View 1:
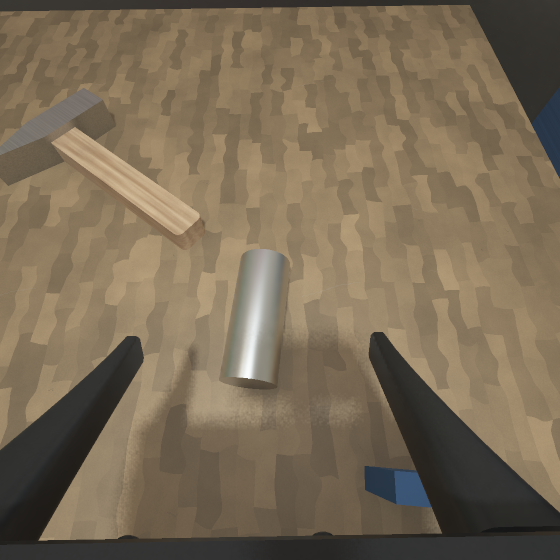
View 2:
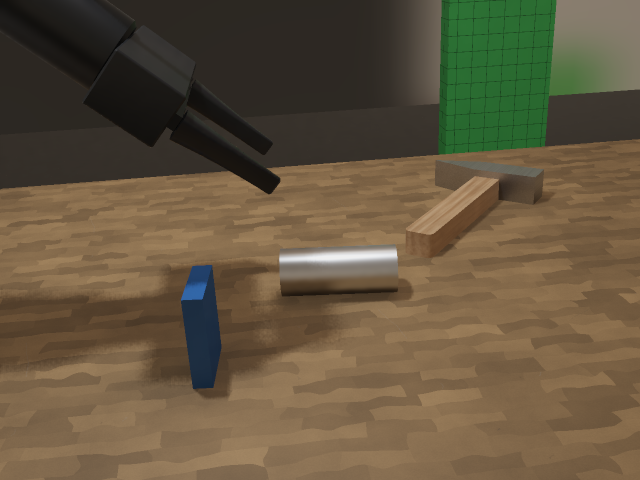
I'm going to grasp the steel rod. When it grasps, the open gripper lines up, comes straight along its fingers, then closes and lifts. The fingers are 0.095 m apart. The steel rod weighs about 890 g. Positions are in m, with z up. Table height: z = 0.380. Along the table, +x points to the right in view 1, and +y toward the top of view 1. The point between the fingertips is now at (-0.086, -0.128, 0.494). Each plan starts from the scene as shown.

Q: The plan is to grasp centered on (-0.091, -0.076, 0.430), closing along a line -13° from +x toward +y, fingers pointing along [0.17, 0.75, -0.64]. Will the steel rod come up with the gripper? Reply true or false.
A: false

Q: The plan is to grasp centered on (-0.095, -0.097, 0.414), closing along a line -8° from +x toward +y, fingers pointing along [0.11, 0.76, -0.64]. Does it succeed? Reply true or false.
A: false

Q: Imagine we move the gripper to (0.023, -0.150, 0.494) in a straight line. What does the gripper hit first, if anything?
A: Nothing

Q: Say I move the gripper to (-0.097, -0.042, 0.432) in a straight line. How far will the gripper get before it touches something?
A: All the way

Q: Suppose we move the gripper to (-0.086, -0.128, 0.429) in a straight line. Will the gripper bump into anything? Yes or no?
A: No
